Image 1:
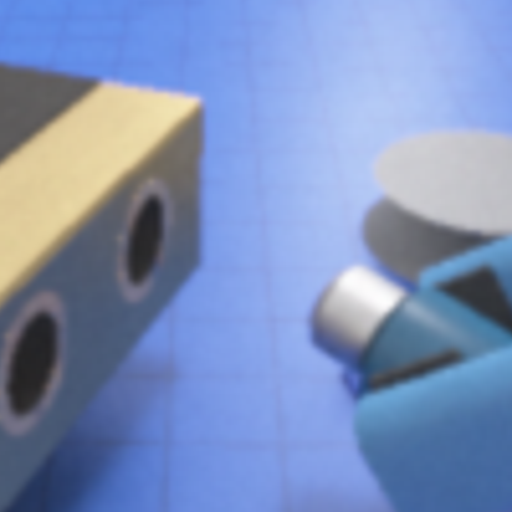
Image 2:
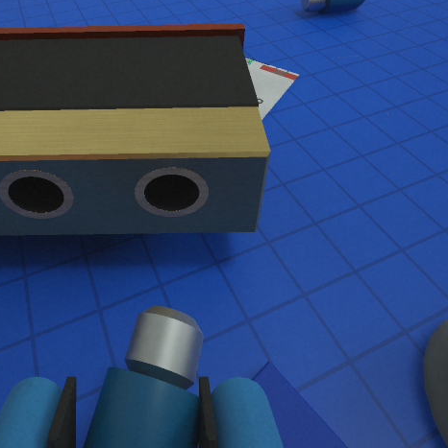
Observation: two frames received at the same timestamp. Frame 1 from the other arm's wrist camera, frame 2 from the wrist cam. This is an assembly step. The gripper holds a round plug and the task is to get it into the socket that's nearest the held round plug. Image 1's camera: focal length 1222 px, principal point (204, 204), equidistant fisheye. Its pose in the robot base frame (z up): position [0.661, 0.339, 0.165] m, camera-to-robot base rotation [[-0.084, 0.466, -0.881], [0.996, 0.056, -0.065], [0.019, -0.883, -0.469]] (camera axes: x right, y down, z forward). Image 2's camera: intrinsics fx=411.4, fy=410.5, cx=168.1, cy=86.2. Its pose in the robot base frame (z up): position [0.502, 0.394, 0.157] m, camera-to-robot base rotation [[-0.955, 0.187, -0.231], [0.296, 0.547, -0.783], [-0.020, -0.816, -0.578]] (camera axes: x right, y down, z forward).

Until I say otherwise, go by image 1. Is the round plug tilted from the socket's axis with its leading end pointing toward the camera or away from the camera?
Away
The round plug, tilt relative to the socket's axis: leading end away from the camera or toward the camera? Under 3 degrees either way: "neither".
Away
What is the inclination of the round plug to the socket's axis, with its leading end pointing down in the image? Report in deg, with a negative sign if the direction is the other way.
-19
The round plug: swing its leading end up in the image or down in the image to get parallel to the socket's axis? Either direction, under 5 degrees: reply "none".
Down
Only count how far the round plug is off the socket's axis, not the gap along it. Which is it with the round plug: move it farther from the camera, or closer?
Move it closer to the camera, 1.9 mm.
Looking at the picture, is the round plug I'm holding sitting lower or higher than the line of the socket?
lower
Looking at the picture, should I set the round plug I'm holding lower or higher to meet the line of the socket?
higher
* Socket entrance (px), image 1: (145, 240)
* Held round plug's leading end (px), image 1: (328, 299)
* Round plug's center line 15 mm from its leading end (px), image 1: (401, 346)
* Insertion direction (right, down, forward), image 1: [-0.93, -0.19, 0.32]
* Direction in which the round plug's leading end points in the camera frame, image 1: [-0.76, -0.48, 0.43]
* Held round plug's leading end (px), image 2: (172, 315)
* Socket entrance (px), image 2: (171, 193)
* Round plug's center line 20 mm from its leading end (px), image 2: (147, 419)
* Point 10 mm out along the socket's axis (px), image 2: (172, 221)
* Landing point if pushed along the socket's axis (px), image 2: (171, 201)
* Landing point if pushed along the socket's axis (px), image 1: (145, 259)
